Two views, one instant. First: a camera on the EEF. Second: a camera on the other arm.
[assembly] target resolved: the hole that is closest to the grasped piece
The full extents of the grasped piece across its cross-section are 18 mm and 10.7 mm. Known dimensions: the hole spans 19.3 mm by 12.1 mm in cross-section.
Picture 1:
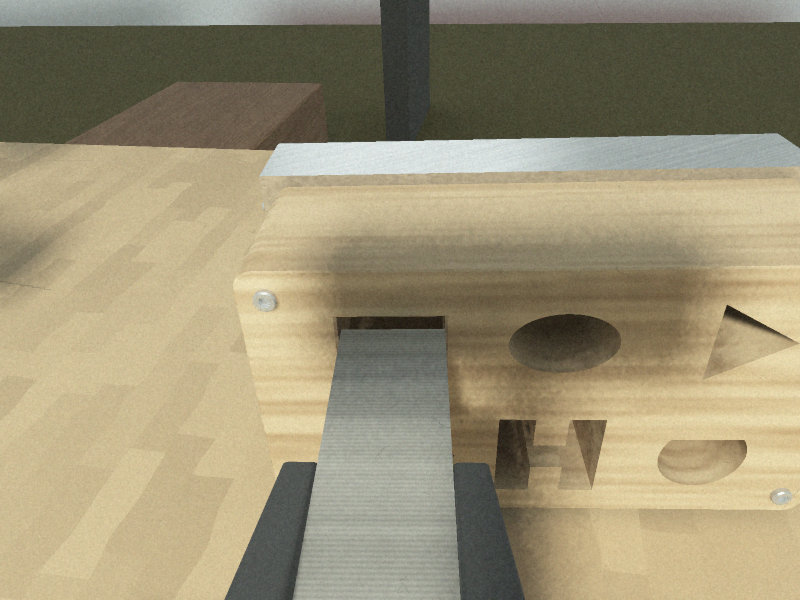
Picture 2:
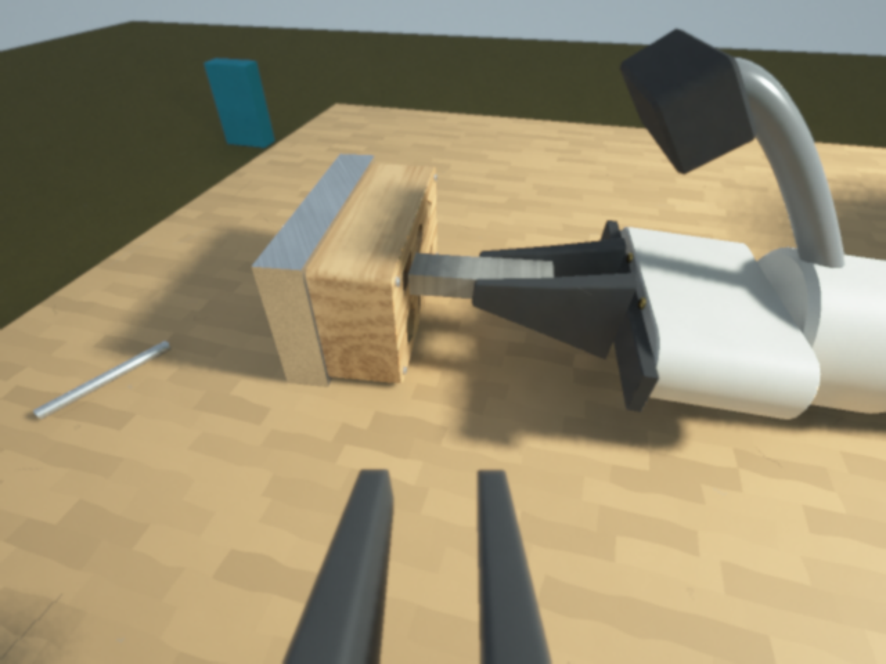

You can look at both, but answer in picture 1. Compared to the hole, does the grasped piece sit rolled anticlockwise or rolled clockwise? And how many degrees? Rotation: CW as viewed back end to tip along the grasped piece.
0 deg
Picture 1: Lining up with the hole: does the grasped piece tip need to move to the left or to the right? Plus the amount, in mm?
left, 1 mm
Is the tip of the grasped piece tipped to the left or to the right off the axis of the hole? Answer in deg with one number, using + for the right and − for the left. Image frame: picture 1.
0
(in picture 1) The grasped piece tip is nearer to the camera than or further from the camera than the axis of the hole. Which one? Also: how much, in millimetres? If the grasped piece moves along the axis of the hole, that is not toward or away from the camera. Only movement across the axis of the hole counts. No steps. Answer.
0 mm
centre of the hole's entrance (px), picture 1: [391, 345]
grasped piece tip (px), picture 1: [394, 353]
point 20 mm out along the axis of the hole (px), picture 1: [385, 426]
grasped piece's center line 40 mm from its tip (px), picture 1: [382, 560]
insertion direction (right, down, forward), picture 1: [0.04, -0.55, 0.83]
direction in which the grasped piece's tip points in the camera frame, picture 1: [0.03, -0.55, 0.83]
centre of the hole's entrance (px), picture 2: [407, 273]
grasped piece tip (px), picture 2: [412, 273]
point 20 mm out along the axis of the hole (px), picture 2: [451, 276]
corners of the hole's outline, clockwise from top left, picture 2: [410, 250], [412, 272], [403, 297], [402, 274]
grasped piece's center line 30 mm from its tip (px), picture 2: [478, 277]
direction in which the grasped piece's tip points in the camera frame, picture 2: [-0.99, -0.08, 0.10]
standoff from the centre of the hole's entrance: 2 mm
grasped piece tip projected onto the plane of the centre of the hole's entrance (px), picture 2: [407, 272]
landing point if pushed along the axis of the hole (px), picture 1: [394, 345]
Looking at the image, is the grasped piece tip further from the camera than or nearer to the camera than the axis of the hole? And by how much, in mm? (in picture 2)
0 mm
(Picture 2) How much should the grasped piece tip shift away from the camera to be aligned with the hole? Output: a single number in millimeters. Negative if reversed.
0
